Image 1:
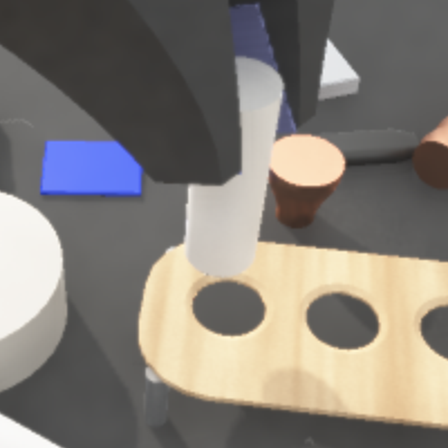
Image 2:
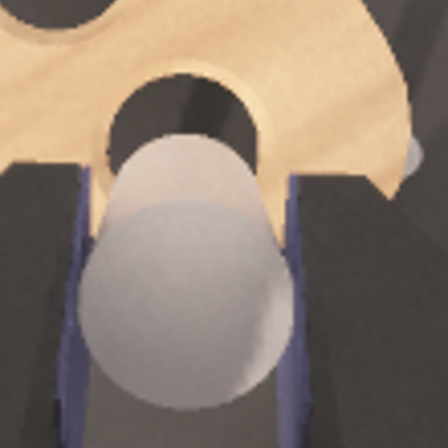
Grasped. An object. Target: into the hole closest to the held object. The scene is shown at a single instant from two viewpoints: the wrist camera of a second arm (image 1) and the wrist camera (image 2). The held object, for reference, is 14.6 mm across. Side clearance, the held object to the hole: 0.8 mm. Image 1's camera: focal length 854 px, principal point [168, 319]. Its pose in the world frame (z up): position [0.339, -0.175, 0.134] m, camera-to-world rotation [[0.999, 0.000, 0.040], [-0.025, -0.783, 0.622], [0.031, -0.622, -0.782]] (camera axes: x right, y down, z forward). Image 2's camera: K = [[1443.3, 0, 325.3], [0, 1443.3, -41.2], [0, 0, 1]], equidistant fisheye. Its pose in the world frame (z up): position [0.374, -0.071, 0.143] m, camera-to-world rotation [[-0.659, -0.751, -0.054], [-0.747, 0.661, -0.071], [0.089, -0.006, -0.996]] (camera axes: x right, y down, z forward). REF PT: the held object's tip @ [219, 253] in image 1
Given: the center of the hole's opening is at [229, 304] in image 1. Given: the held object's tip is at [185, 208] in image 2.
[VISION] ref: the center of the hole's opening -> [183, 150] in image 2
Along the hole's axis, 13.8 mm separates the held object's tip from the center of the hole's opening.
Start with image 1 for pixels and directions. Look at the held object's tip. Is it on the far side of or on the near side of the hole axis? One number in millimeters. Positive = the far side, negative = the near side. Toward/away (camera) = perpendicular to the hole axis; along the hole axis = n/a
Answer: 1.8
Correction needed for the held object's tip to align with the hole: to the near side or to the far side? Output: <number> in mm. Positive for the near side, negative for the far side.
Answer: 1.8
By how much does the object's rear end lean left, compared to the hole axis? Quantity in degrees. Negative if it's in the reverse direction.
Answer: -0.1
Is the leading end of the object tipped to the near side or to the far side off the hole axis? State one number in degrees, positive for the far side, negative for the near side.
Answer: 0.7
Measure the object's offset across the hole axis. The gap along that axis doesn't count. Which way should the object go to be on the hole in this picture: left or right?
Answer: right
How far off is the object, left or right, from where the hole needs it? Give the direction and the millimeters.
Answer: 3.4 mm left
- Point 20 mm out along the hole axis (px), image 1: [238, 240]
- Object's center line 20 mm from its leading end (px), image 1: [228, 182]
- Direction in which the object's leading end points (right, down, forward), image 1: [-0.03, 0.61, 0.79]
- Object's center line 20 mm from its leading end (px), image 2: [185, 245]
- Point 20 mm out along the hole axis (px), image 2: [181, 178]
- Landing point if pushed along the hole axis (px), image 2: [186, 186]
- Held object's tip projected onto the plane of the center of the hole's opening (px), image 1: [214, 296]
